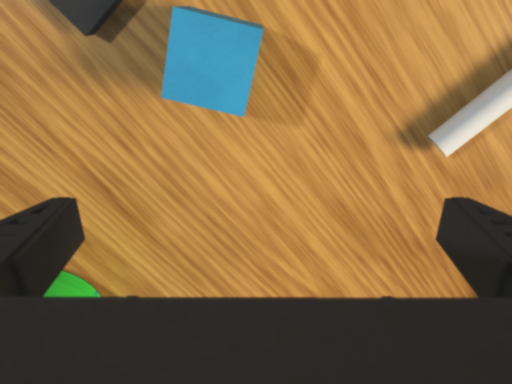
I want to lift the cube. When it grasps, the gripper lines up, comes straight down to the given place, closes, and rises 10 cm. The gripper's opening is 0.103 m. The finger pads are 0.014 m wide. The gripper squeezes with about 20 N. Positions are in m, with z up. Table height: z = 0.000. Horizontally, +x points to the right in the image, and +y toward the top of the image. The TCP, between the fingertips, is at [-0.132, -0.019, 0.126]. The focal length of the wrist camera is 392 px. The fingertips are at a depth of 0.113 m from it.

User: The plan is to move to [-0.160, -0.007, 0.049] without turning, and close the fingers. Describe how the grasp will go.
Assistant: The fingers miss it, and close on air.
